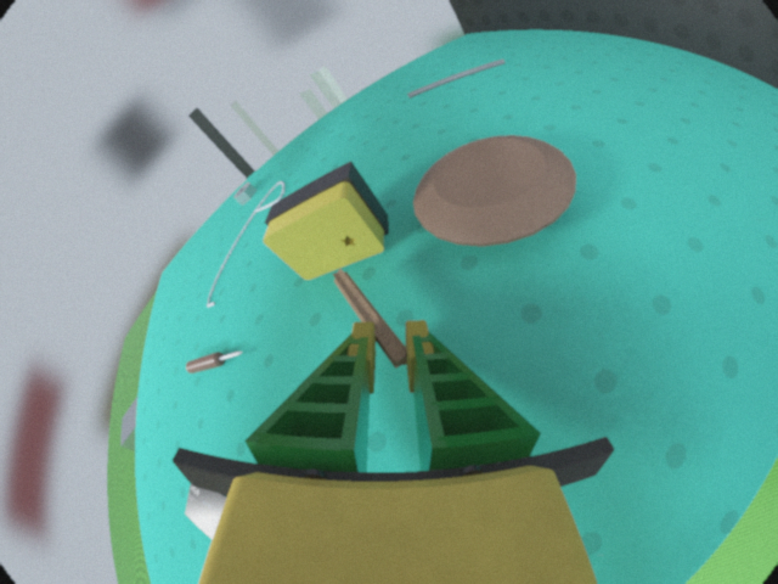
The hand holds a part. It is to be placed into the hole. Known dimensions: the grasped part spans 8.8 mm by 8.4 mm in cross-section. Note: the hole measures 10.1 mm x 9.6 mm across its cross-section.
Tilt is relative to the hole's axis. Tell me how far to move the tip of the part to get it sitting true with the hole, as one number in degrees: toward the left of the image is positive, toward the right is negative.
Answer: -26°

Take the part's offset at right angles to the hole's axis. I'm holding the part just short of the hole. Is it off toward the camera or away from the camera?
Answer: It's off away from the camera.

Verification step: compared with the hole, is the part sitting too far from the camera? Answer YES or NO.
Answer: YES

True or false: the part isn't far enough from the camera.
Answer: False

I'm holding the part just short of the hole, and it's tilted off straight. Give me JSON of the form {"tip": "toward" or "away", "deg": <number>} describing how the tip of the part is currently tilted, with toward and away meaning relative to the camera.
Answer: {"tip": "away", "deg": 19}

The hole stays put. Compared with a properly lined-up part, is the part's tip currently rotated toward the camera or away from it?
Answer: The tip is rotated 19° away from the camera.

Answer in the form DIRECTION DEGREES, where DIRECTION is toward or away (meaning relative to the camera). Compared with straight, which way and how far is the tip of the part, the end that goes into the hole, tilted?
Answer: away 19

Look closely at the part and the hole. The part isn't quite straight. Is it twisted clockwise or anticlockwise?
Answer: clockwise

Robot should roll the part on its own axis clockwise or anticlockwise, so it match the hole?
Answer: anticlockwise

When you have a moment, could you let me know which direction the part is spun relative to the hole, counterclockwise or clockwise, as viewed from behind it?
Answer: Clockwise

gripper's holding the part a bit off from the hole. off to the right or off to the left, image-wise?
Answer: to the left
